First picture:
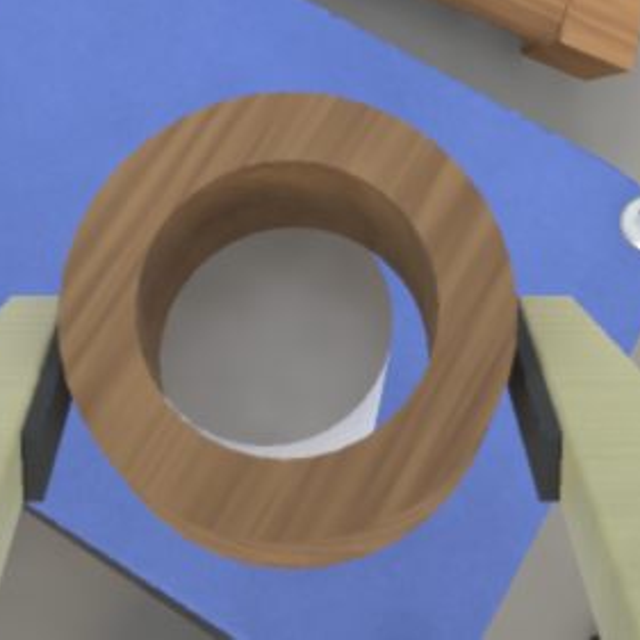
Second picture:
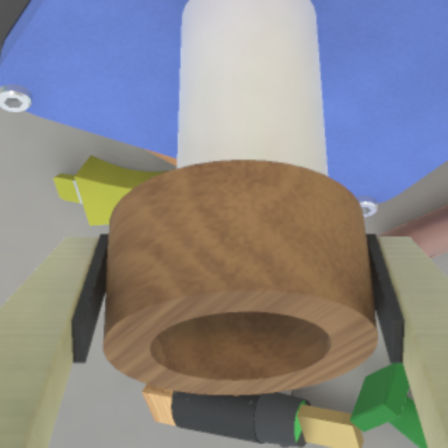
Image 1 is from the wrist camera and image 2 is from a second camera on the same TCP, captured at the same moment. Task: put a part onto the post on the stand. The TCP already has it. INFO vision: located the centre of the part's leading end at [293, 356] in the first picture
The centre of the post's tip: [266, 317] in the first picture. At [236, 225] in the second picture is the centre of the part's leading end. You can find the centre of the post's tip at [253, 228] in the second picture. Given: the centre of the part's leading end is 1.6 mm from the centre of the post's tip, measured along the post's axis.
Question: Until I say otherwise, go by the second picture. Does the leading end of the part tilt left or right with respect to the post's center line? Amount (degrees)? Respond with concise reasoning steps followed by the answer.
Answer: Leading end at [236, 225]
10 mm back along its center line: [238, 287]
If it were straight, that would be at [237, 287]
The difference has a component of 1.5 px right
At about 6.95 px/mm, that's 1.5 / 6.95 = 0.2 mm
Its back end leans asin(0.2 / 10) = 1° that way, so its leading end points left
Final answer: 1 deg left
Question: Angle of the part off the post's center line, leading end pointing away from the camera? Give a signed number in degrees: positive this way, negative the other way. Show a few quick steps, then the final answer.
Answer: Leading end at [236, 225]
10 mm back along its center line: [238, 287]
If it were straight, that would be at [237, 287]
The difference has a component of 0.1 px farther from the camera
At about 2.98 px/mm, that's 0.1 / 2.98 = 0.0 mm
Its back end leans asin(0.0 / 10) = 0° that way
Final answer: 0
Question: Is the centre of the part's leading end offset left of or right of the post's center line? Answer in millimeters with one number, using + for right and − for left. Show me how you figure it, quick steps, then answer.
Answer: Leading end at [236, 225], post at [253, 228]
Gap along the axis ≈ 1.6 mm
Pushed straight on, it lands at [236, 215]
Its miss has a component of 16.6 px left
Scale that way ≈ 6.55 px/mm
Offset = 16.6 / 6.55 = 2.5 mm
Final answer: -2.5
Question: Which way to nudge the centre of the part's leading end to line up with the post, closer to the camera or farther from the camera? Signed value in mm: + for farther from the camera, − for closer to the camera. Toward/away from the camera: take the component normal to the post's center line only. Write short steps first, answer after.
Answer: The second picture: leading end at [236, 225], post at [253, 228]
The first picture: leading end at [293, 356], post at [266, 317]
Let g be the gap along the axis, d the offset away from the second picture's camera, and s the offset to the right in the second picture
s ≈ -2.5 mm
In the second picture it looks -0.5 mm out along the axis: 0.88 g + 0.47 d = -0.5
In the first picture it looks -3.8 mm out along the axis: 0.25 g + 0.97 d + 0.08 s = -3.8
Solving: g = 1.6 mm, d = -4.1 mm
Final answer: +4.1
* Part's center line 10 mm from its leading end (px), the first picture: [290, 330]
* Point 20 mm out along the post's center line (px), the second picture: [255, 354]
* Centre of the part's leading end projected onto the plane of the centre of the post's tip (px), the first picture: [293, 360]
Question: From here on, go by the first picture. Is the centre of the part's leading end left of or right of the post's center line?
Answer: Right
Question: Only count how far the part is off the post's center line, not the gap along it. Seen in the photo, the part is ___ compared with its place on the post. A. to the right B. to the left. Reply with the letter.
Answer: A
